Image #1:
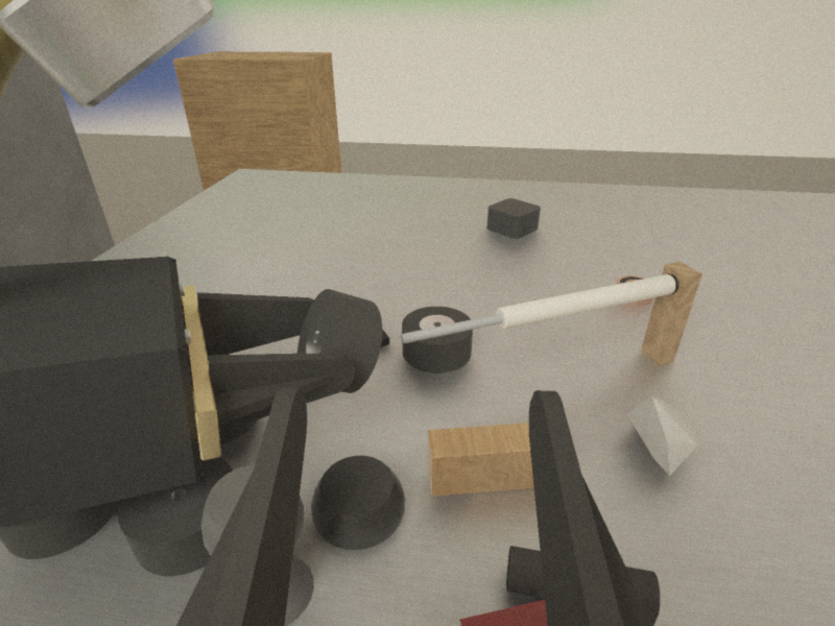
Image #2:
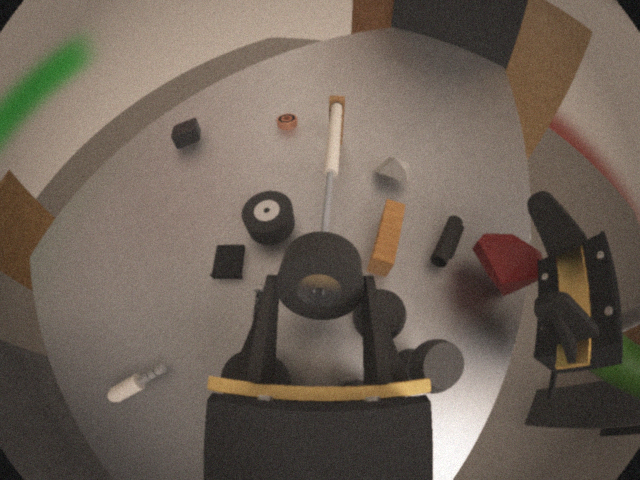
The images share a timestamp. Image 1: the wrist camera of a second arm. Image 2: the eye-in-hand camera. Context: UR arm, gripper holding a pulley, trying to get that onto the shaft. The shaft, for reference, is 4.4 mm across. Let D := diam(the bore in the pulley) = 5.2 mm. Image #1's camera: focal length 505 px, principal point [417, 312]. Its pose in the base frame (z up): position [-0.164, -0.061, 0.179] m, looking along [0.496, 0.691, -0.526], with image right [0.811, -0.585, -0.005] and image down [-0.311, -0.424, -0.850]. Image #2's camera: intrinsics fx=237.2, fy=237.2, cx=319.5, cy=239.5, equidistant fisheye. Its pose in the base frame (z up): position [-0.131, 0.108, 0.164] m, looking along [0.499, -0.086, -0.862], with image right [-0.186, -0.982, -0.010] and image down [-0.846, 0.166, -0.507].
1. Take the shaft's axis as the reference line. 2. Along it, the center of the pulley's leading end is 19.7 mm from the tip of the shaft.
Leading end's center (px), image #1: [359, 346]
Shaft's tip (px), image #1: [401, 339]
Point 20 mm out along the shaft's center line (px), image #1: [358, 347]
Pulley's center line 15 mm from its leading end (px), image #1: [327, 339]
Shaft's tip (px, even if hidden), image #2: [324, 234]
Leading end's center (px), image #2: [322, 265]
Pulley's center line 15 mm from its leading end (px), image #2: [320, 284]
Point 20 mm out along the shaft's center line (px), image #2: [321, 266]
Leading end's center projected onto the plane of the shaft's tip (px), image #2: [325, 233]
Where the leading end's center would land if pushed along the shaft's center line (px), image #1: [402, 337]

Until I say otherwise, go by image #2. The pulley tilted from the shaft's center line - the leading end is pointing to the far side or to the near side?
Far side

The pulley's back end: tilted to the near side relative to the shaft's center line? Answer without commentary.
Yes

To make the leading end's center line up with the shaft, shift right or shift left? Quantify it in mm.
0.5 mm left

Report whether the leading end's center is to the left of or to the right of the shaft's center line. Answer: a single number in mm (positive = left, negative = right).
-0.5

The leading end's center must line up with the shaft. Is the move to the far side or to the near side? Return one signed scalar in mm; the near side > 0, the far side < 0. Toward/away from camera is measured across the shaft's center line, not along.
-1.1

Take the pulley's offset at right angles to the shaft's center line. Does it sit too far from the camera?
No.
